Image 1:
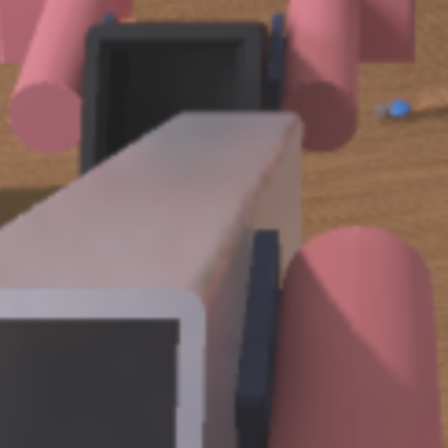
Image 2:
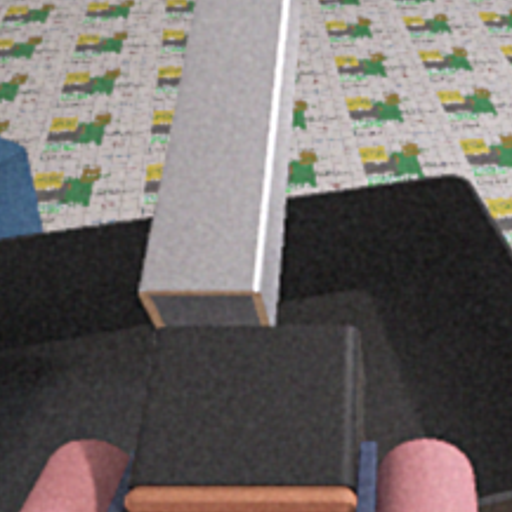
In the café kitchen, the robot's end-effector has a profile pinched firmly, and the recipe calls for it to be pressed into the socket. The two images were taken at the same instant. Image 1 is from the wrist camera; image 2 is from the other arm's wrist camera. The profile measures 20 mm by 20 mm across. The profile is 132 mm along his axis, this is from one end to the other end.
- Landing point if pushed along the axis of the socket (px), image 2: (199, 384)
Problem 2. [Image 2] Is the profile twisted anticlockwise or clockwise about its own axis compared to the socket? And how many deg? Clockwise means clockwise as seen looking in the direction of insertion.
0.0°
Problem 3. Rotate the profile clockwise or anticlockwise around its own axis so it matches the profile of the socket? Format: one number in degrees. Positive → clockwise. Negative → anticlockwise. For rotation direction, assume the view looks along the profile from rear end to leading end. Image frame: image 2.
0.0
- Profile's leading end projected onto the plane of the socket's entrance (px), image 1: (243, 173)
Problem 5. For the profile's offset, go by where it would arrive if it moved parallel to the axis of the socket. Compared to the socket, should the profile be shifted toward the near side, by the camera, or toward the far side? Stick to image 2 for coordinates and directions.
Toward the near side, 10.6 mm.
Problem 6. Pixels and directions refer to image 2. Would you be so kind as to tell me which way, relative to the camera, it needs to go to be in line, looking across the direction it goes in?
Toward the camera
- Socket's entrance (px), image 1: (170, 118)
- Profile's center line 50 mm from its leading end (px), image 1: (197, 239)
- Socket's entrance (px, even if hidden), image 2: (268, 364)
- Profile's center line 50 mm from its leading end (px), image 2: (240, 86)
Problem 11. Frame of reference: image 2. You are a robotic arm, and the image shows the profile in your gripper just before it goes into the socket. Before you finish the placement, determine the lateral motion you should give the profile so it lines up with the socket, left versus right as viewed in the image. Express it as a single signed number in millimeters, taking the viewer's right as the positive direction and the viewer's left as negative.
+10.3 mm
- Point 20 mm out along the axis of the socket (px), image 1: (151, 130)
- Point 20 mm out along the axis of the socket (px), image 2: (278, 248)
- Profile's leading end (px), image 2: (209, 316)
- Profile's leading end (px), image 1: (236, 183)
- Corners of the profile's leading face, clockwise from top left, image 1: (173, 113), (302, 113), (301, 254), (169, 254)
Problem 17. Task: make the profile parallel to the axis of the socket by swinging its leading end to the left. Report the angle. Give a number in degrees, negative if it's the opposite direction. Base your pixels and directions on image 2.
+0.2
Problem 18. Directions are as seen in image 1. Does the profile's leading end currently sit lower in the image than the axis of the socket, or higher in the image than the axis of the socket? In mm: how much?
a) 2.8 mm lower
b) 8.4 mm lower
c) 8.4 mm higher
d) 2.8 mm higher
b
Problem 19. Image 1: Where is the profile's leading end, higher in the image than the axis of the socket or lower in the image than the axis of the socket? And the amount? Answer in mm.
Lower, 8.4 mm
